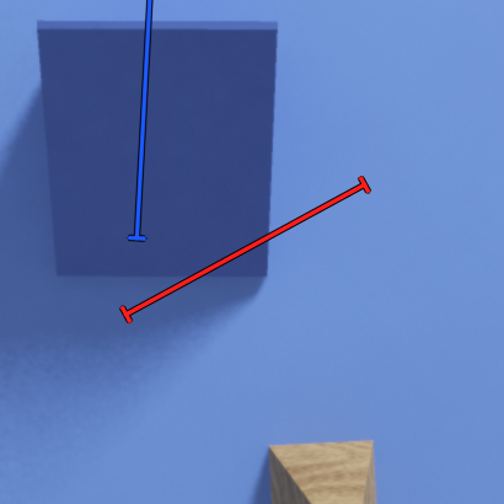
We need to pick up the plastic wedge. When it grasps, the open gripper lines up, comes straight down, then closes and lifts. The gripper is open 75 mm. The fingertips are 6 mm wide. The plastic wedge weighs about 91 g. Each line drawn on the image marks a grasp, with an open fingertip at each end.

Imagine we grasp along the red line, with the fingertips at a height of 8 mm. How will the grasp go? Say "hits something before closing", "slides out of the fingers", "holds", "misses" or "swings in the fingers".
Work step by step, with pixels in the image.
Open fingertips: (126, 314) and (364, 184)
Way in: clear.
The fingers overlap it by 6 mm from their tips.
They meet a corner or a slope.
That's too steep for friction to hold.
Answer: slides out of the fingers
